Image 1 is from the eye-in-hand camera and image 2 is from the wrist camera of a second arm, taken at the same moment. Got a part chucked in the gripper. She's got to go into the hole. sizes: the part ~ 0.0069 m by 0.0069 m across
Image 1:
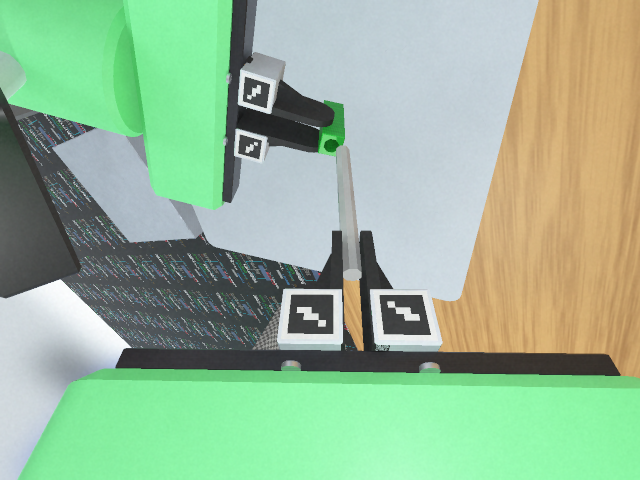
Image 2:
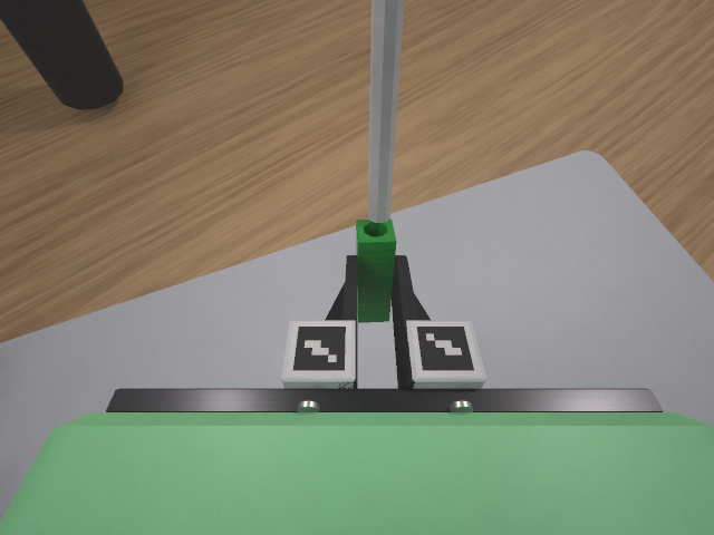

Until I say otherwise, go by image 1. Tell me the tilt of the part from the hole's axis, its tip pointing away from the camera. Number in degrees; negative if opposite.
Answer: -0.3

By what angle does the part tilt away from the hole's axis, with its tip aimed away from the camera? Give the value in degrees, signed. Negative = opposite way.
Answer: -0.3

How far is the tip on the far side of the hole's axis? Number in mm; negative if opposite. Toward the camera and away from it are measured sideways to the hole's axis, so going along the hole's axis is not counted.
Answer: 3.3

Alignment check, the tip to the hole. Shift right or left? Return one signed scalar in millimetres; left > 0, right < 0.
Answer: 5.8

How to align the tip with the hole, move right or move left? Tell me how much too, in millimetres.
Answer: 5.8 mm left

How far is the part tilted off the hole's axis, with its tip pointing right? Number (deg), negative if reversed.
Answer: -1.3
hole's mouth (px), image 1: (331, 145)
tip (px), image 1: (342, 151)
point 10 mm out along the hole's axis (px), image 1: (331, 156)
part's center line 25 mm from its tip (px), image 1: (344, 179)
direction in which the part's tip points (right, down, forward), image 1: [0.01, -0.73, 0.69]
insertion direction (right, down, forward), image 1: [0.03, -0.72, 0.69]
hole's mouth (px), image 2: (375, 229)
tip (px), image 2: (378, 216)
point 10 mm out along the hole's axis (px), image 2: (376, 202)
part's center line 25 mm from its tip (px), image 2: (381, 143)
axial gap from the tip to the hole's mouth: 0.2 mm
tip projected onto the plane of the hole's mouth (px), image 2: (378, 217)
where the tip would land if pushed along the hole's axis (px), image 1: (342, 151)

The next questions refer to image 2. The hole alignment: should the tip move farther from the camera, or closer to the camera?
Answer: closer

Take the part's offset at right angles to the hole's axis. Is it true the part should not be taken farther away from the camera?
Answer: Yes
